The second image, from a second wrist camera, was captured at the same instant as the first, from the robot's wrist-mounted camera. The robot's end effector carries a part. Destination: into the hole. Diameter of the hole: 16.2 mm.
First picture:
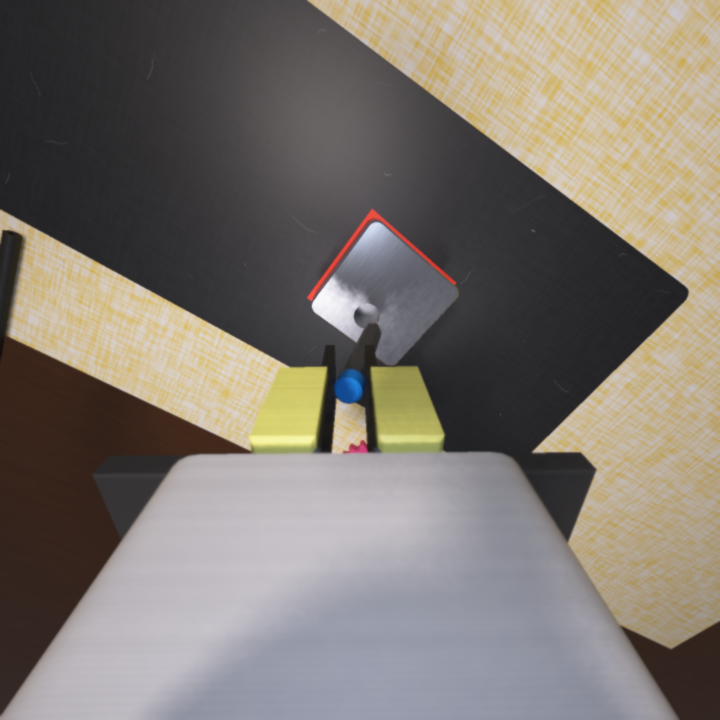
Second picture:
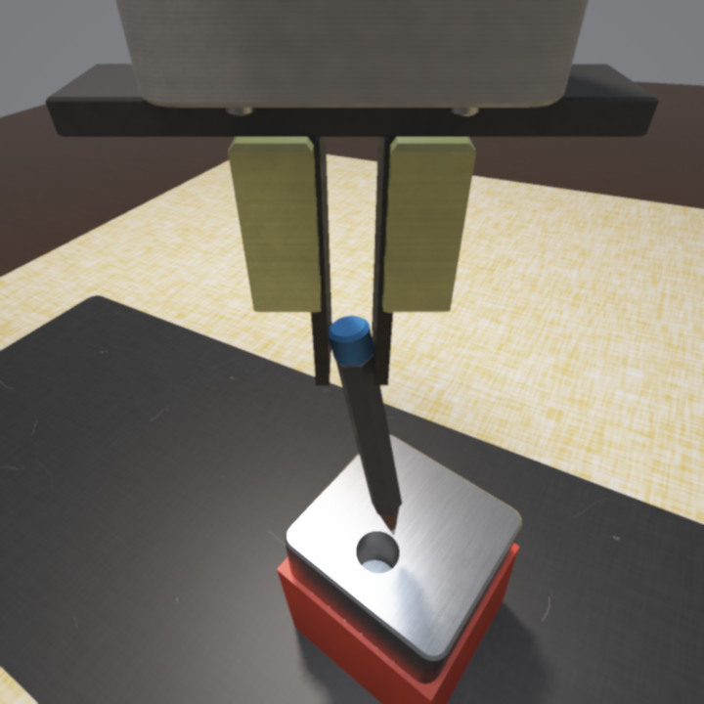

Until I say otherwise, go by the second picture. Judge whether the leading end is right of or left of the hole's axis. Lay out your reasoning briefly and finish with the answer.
Leading end at [393, 533], hole at [377, 551]
Gap along the axis ≈ 12.8 mm
Pushed straight in, it lands at [391, 551]
Its miss has a component of 13.8 px right
Scale that way ≈ 2.78 px/mm
Offset = 13.8 / 2.78 = 5.0 mm
Final answer: Right
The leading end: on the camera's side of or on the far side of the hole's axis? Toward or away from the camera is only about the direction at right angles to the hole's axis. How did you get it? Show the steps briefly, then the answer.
The second picture: leading end at [393, 533], hole at [377, 551]
The first picture: leading end at [376, 322], hole at [366, 316]
Let g be the gap along the axis, d the offset away from the second picture's camera, and s the offset to the right in the second picture
s ≈ 5.0 mm
In the second picture it looks 6.3 mm out along the axis: 0.44 g + 0.9 d - 0.03 s = 6.3
In the first picture it looks 4.4 mm out along the axis: 0.31 g - 0.92 d + 0.25 s = 4.4
Solving: g = 12.8 mm, d = 0.9 mm
Final answer: Far side
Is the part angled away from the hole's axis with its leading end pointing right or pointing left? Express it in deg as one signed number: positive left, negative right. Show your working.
Leading end at [393, 533]
50 mm back along its center line: [372, 438]
If it were straight, that would be at [404, 445]
The difference has a component of 32.1 px left
At about 3.57 px/mm, that's 32.1 / 3.57 = 9.0 mm
Its rear end leans asin(9.0 / 50) = 10° that way, so its leading end points right
Final answer: -10
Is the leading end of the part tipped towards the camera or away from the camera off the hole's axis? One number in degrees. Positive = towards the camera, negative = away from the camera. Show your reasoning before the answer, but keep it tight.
If it were straight, the part would be seen about 28° from end-on
It's seen about 31° from end-on
Its rear end leans 31 - 28 = 3° away from the camera, so its leading end points towards the camera
Final answer: 3
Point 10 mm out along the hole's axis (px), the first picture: [367, 321]
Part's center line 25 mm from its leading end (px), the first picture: [370, 335]
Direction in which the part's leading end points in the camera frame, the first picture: [0.16, -0.38, 0.91]
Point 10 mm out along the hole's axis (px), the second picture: [378, 538]
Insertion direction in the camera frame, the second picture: [0.00, 0.73, 0.68]
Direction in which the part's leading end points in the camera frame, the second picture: [0.17, 0.76, 0.62]
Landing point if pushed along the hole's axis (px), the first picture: [374, 316]
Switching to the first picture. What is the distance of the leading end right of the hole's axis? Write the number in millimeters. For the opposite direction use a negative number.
5.0
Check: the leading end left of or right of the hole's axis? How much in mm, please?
5.0 mm right
